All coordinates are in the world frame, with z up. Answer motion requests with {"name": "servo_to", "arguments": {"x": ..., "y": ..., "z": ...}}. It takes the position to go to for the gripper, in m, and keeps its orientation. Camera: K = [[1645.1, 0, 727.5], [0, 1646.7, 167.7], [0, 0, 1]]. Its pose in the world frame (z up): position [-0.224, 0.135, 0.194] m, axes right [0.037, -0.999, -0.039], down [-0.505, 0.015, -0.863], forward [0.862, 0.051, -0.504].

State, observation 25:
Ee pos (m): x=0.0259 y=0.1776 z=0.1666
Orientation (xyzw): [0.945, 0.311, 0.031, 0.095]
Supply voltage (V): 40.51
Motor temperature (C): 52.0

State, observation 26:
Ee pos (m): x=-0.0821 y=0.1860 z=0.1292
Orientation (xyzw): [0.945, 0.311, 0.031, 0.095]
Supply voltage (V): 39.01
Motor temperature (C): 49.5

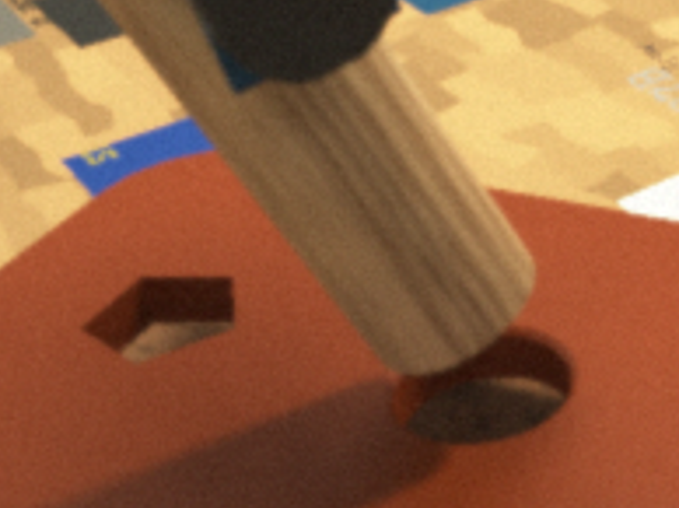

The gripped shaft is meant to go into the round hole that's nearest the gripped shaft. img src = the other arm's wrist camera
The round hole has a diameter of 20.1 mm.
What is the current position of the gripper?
x=-0.0821 y=0.1860 z=0.1292
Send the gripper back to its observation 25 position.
{"name": "servo_to", "arguments": {"x": 0.0259, "y": 0.1776, "z": 0.1666}}
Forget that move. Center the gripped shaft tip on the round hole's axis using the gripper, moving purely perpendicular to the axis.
{"name": "servo_to", "arguments": {"x": -0.0810, "y": 0.1845, "z": 0.1292}}
